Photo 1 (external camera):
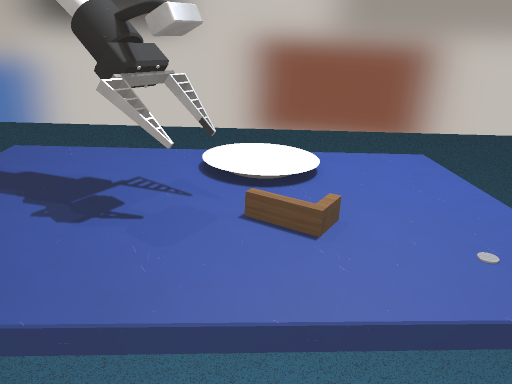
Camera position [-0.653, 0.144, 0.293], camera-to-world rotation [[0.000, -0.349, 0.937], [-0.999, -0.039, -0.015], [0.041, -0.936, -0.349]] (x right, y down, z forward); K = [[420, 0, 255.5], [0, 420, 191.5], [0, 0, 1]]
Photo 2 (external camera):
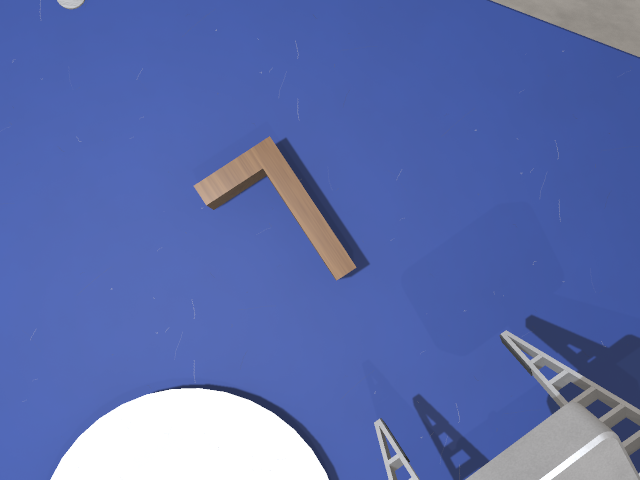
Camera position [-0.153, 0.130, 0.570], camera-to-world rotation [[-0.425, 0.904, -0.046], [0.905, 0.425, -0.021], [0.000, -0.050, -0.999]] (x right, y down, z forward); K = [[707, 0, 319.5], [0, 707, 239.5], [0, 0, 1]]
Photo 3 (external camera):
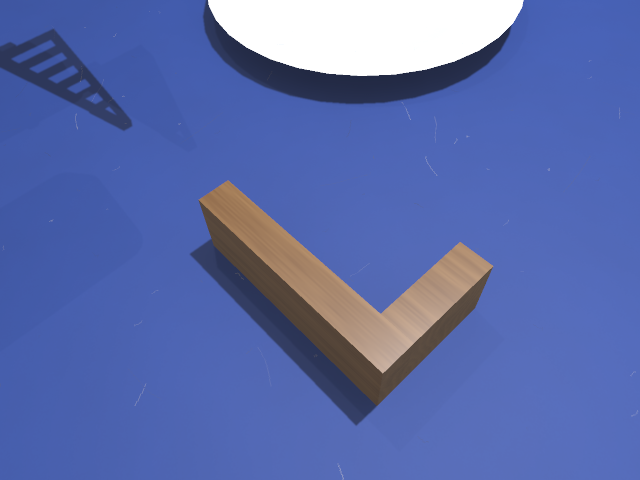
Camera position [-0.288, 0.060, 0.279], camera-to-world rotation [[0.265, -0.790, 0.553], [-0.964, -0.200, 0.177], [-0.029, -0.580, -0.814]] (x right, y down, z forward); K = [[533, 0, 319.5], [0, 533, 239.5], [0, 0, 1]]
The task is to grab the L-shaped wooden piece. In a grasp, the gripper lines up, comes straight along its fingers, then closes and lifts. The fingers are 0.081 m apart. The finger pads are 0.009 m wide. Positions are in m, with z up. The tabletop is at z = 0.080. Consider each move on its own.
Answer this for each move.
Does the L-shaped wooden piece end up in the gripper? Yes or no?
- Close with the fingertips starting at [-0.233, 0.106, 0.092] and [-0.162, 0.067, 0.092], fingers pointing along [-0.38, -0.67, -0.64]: Yes
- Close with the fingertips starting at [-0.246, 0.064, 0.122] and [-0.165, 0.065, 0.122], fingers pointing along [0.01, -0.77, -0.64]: No
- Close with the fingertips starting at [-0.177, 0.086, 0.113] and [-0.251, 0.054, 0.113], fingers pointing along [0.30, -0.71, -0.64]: No
